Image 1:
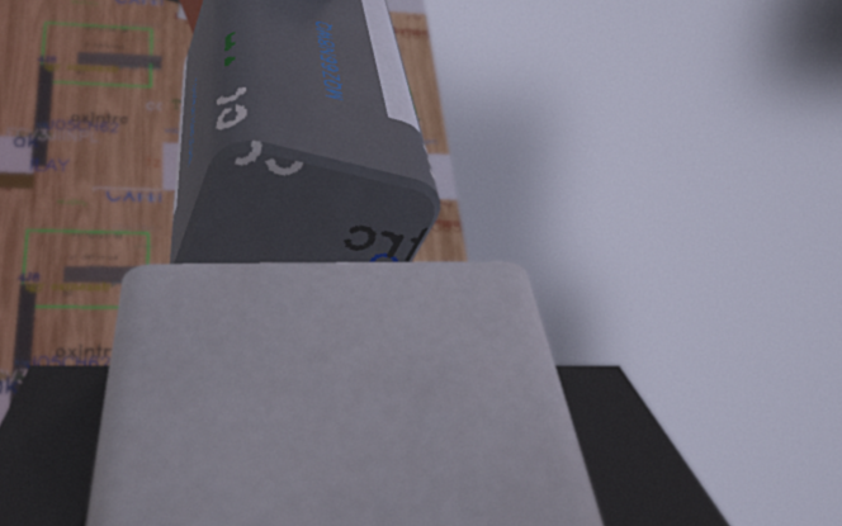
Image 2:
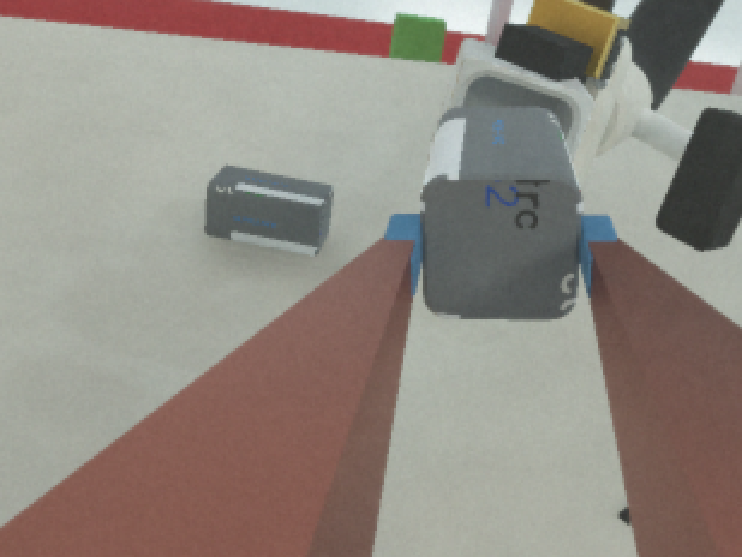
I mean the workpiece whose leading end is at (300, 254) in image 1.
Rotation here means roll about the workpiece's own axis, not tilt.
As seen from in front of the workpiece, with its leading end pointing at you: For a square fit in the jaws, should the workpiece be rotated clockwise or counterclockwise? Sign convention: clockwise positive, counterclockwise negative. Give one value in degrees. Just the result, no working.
0

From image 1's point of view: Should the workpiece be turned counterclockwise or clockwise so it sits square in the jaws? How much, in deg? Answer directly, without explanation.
0 degrees

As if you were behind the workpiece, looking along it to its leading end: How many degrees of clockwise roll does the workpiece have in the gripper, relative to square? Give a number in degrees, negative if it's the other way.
0
